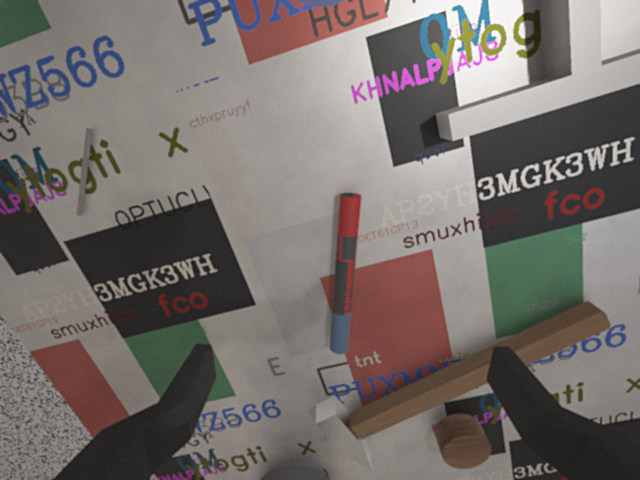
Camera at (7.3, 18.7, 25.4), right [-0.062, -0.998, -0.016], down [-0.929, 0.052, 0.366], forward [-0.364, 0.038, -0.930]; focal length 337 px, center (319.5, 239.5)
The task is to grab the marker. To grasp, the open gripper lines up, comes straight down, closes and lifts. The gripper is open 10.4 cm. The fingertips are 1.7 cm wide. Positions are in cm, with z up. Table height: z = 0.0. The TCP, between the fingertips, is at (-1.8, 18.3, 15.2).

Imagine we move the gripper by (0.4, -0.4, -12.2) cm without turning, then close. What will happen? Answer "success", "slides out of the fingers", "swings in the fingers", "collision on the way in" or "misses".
misses
